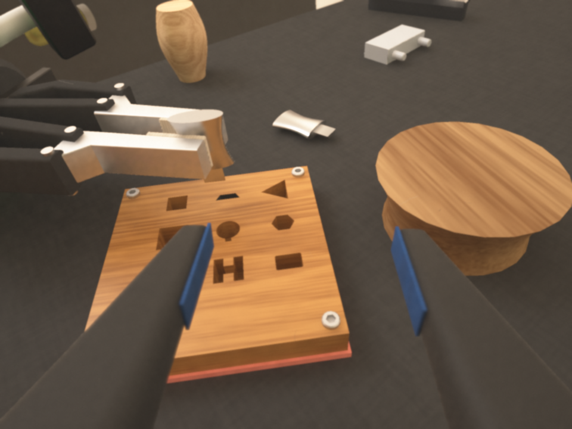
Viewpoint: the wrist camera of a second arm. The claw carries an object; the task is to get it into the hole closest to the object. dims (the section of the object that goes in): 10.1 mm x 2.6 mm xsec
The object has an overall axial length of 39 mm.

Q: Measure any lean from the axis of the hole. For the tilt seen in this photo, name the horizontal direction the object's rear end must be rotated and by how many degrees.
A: Right, 2°
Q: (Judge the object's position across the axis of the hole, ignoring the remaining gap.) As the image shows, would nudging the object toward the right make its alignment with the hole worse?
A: No
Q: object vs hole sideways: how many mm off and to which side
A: 3.9 mm, left
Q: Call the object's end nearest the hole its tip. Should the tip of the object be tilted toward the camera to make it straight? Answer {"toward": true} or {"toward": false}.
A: {"toward": true}
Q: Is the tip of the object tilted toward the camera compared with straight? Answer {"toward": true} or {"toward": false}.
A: {"toward": false}
